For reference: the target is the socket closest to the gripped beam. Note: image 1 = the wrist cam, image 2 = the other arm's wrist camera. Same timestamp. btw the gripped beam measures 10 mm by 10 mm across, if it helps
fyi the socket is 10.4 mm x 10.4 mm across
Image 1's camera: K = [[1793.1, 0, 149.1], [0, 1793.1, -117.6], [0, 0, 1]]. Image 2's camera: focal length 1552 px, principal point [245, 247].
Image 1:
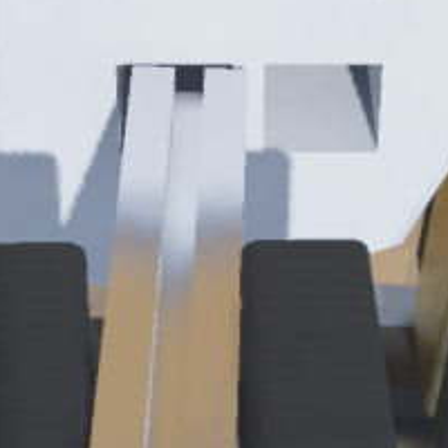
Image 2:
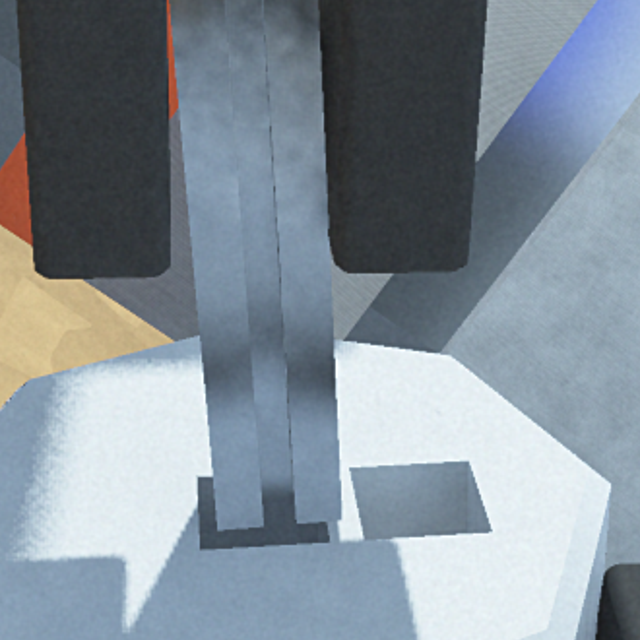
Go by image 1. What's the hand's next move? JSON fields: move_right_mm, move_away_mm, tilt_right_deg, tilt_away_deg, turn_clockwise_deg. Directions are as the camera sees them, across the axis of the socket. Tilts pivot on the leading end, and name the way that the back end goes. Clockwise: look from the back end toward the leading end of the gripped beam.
{"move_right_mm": -1.3, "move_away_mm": 0.9, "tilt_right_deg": 2, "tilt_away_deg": -1, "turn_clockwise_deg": -1}
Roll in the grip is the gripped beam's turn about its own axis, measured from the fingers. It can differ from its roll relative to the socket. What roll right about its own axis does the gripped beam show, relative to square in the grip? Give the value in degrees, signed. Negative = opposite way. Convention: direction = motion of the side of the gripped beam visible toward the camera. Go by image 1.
0
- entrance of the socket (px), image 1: [175, 109]
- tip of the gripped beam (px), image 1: [190, 110]
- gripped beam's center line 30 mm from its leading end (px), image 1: [171, 380]
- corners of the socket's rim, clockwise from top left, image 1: [115, 64], [233, 64], [233, 152], [119, 152]
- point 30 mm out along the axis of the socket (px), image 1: [168, 372]
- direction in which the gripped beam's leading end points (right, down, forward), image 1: [0.07, -0.57, 0.82]
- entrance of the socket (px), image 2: [261, 508]
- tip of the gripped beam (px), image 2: [276, 488]
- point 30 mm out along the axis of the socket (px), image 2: [250, 172]
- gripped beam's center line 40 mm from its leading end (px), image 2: [243, 25]
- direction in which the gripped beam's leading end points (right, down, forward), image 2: [0.07, 0.89, 0.45]
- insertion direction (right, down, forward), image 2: [0.03, 0.90, 0.43]
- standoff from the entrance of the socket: 1.2 mm
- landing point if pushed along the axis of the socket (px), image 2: [276, 501]
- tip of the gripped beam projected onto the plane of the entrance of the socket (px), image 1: [190, 101]
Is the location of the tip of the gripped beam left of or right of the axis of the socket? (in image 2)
right
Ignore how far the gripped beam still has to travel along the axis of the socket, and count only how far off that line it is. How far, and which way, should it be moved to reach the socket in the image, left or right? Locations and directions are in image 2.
1.3 mm left
